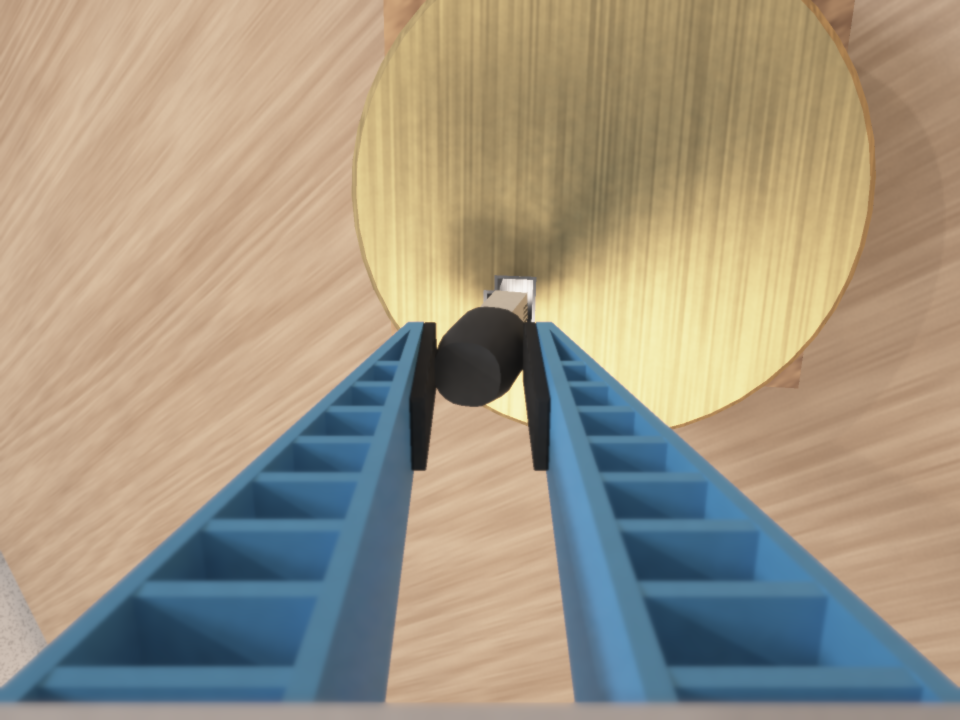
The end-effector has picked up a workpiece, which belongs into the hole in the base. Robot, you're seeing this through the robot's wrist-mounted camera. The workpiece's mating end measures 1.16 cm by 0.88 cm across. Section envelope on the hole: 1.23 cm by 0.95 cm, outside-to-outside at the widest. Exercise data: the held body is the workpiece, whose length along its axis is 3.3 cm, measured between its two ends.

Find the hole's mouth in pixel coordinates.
(514, 307)

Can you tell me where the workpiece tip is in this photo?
(511, 318)

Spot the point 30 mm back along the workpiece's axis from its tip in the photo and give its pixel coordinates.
(471, 369)

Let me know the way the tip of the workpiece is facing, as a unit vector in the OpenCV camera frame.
[0.26, -0.33, 0.91]

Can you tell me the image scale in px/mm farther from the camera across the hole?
4.6

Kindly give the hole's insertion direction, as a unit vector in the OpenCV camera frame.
[0.12, -0.34, 0.93]

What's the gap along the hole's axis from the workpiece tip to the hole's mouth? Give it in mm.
7.3 mm

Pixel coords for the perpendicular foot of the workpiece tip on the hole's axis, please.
(511, 318)

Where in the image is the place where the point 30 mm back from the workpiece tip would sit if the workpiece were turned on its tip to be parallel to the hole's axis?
(495, 371)

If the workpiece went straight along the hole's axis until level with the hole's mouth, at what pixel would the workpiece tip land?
(514, 308)

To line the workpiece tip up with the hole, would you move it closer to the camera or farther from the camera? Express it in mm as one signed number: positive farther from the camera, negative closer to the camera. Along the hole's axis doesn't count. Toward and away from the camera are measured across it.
-0.2

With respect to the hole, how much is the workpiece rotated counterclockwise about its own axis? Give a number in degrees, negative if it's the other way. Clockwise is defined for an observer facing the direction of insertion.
+1

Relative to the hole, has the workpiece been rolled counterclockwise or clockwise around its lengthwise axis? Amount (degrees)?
Counterclockwise, 1 degree

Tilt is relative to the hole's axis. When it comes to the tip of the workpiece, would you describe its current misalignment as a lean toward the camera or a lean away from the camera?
Toward

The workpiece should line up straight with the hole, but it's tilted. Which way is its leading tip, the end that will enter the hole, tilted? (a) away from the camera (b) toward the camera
b

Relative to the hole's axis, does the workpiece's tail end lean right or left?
Left
